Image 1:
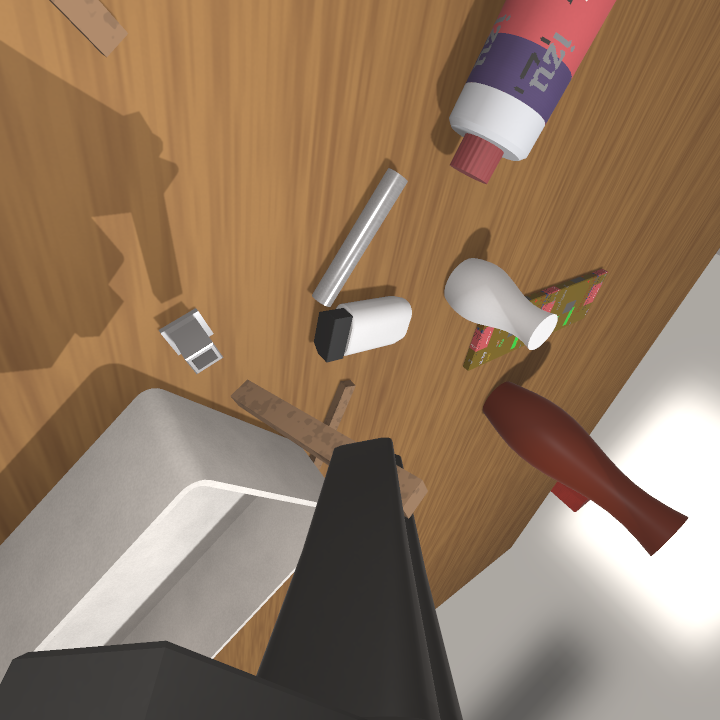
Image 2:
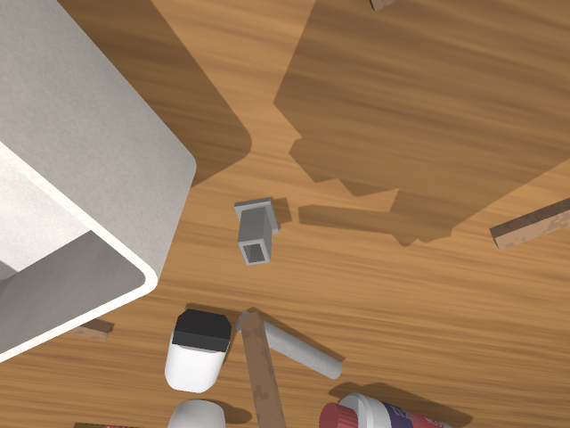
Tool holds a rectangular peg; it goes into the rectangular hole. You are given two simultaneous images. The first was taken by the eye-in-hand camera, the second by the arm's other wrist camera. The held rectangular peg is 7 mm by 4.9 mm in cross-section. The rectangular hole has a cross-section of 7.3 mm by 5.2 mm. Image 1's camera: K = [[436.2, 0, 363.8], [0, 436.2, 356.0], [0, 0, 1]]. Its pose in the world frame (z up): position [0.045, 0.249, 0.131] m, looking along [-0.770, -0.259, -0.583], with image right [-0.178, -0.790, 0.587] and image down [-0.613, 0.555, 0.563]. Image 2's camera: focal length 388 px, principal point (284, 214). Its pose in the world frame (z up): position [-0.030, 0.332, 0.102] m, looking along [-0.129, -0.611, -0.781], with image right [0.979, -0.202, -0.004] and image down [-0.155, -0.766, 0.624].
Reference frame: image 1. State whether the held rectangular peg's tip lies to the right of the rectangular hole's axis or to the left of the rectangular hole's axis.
Right

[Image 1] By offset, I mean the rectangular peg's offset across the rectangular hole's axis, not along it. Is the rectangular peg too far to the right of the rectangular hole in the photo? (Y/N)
Y

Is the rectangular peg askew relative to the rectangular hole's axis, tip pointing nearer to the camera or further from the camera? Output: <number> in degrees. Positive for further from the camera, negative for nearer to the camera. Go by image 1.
+12

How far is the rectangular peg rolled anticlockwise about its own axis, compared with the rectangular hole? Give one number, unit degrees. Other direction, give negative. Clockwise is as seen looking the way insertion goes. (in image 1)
+2

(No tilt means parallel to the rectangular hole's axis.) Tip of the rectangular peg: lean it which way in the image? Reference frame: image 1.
Right

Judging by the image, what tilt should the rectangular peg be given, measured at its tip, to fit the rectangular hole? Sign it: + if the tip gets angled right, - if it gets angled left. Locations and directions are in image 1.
14°
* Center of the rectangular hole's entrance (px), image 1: (205, 359)
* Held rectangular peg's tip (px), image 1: (243, 392)
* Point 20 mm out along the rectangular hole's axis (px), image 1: (230, 397)
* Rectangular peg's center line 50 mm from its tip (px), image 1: (361, 465)
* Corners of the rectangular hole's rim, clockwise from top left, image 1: (191, 360), (211, 348), (218, 357), (198, 370)
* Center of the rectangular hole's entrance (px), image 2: (254, 253)
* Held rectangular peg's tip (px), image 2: (251, 319)
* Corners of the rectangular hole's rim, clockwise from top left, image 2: (242, 246), (259, 243), (265, 260), (249, 262)
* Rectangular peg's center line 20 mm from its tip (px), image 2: (266, 397)
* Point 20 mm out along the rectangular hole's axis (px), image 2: (249, 306)
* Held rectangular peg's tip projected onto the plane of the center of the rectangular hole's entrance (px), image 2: (256, 262)
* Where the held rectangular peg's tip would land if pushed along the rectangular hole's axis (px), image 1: (215, 353)

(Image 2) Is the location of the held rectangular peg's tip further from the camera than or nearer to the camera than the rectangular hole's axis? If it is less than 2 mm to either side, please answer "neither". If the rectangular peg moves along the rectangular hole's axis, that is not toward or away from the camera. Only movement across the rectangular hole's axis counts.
Further

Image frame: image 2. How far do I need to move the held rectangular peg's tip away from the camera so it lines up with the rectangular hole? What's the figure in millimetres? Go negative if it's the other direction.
-3.7
